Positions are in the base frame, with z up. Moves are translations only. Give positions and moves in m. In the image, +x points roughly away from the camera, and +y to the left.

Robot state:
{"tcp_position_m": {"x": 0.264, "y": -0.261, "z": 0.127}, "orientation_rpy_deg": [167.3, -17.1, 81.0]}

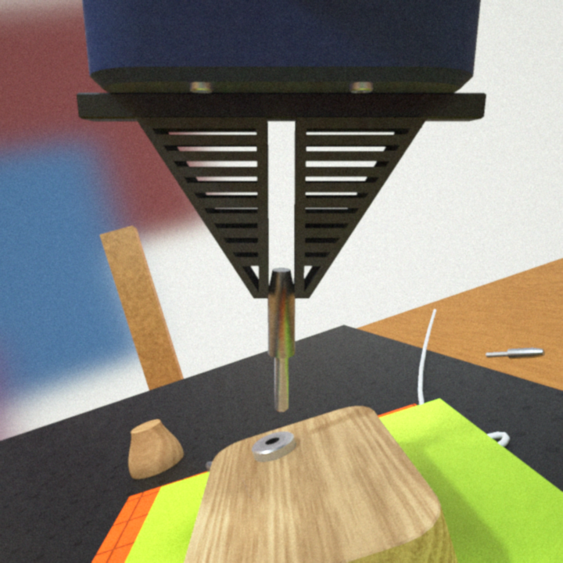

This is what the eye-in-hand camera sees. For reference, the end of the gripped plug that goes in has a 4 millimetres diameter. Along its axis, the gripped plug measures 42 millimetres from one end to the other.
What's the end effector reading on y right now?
-0.261
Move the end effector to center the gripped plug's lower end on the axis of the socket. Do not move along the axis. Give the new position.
{"x": 0.264, "y": -0.256, "z": 0.127}
